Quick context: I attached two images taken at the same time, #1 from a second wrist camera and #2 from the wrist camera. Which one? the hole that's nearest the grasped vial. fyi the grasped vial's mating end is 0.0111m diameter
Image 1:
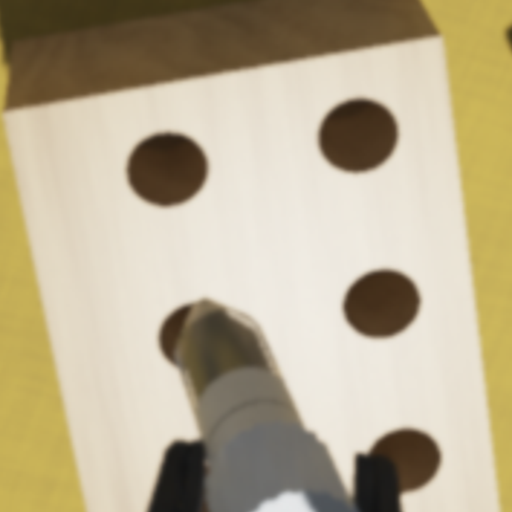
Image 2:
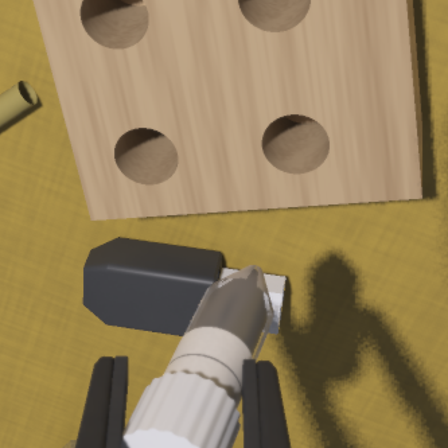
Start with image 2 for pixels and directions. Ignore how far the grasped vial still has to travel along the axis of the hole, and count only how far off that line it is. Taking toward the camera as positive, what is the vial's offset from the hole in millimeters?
-1 mm
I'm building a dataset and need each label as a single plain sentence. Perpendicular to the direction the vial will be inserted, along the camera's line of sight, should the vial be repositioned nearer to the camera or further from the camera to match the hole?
It should be repositioned nearer to the camera.
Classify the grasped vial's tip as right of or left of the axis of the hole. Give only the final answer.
left
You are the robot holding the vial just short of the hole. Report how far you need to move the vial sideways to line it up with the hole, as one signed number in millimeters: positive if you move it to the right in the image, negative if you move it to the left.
+3 mm
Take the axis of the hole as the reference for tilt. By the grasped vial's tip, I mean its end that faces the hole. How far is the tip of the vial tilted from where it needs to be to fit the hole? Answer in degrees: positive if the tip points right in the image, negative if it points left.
+8°
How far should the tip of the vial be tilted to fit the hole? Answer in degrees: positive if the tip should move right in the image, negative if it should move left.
-8°
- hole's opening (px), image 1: (167, 169)
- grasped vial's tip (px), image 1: (204, 306)
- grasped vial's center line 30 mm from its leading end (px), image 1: (260, 453)
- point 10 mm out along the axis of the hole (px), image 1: (170, 200)
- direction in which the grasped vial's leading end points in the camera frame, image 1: [-0.22, -0.29, 0.93]
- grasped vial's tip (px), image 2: (254, 272)
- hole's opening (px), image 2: (295, 144)
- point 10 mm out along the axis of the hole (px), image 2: (290, 172)
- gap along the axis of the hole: 40 mm
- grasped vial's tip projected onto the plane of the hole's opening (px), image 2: (279, 147)
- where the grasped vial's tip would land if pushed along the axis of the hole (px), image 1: (186, 164)
